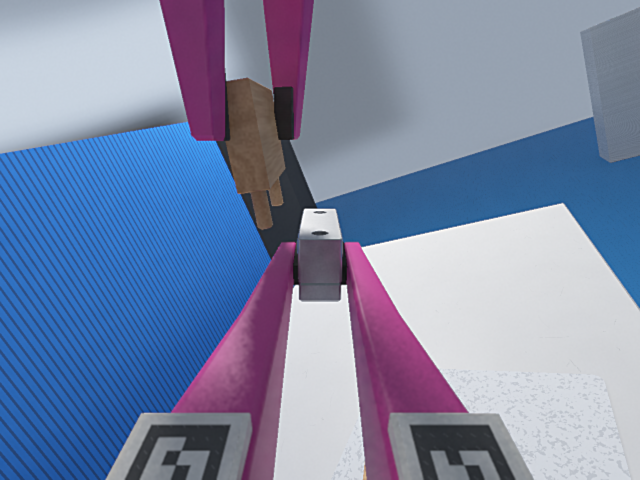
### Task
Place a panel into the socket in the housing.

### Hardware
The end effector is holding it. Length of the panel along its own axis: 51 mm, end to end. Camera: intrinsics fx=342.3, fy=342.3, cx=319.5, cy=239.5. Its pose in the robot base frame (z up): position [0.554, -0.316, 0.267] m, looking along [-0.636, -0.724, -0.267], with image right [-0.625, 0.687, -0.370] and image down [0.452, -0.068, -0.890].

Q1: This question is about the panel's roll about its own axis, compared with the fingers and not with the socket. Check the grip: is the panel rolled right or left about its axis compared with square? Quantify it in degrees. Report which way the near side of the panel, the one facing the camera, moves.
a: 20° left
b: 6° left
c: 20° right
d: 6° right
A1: c
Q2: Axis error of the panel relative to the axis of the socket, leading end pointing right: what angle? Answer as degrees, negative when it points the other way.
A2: +8
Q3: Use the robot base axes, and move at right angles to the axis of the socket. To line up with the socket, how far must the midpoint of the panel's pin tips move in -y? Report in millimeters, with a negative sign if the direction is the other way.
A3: -18
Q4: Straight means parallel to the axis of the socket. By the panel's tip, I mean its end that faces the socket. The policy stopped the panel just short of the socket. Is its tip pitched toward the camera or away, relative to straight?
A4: Its tip is pitched away from the camera.
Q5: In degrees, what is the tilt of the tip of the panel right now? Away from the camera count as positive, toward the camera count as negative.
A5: +2°
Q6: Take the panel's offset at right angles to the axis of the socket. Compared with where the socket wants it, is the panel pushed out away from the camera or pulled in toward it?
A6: Pushed out
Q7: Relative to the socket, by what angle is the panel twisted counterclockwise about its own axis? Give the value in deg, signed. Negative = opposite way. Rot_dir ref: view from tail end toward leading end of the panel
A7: -1
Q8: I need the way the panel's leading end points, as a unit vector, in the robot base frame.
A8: [0.12, -0.21, -0.97]
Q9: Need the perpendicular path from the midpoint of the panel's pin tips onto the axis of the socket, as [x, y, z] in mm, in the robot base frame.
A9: [-8.1, 18.2, -7.6]
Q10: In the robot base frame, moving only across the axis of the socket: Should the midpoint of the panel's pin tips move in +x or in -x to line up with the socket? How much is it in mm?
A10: -x, 8 mm
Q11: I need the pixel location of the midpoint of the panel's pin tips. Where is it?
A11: (272, 214)
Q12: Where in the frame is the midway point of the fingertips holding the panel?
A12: (256, 140)
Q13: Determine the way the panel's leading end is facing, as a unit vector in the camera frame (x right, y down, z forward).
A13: [0.14, 0.93, 0.33]
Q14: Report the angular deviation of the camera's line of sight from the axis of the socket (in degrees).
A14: 76°
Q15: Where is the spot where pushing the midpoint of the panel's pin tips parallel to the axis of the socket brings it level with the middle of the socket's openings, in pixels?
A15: (272, 217)
